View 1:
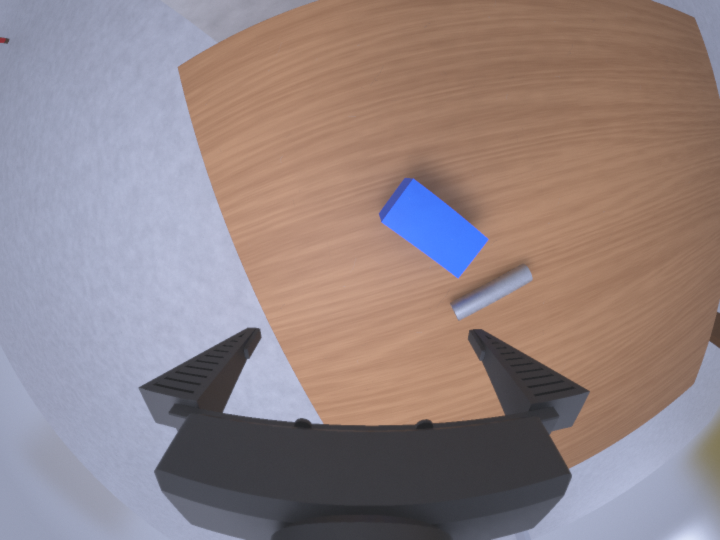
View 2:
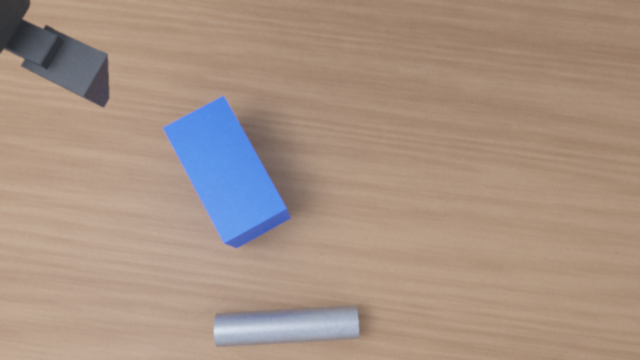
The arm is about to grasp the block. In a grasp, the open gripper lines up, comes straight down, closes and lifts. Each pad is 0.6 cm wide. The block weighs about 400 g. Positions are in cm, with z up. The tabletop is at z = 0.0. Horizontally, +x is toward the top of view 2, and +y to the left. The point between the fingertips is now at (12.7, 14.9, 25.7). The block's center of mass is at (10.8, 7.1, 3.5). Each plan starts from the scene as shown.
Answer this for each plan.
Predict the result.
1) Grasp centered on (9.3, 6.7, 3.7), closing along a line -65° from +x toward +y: It's held firmly, and lifts cleanly.
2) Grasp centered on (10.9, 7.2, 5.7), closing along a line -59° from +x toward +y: It's held firmly, and lifts cleanly.
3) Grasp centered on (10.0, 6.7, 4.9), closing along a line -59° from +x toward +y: It's held firmly, and lifts cleanly.
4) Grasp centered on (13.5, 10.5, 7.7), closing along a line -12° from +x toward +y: The fingers miss it, and close on air.
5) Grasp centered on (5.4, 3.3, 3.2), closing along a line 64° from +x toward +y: A finger hits the block on the way in.
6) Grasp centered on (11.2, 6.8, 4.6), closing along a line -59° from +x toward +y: It's held firmly, and lifts cleanly.
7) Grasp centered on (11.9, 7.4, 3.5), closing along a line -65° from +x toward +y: It's held firmly, and lifts cleanly.
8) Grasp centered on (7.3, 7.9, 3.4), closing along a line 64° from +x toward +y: It slips out as the fingers close.
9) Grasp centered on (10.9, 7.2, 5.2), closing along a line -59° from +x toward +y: It's held firmly, and lifts cleanly.
